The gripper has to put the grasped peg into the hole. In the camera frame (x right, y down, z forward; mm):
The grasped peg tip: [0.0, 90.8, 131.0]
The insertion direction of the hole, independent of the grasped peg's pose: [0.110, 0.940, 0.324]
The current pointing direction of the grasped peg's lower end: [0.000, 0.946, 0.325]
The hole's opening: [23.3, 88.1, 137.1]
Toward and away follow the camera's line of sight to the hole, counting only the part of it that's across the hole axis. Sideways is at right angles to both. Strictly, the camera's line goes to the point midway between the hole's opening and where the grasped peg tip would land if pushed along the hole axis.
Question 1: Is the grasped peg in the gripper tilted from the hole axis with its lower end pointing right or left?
left
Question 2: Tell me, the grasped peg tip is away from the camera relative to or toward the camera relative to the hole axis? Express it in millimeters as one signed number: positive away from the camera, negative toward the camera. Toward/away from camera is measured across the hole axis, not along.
-6.0
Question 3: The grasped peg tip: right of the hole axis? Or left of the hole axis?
left
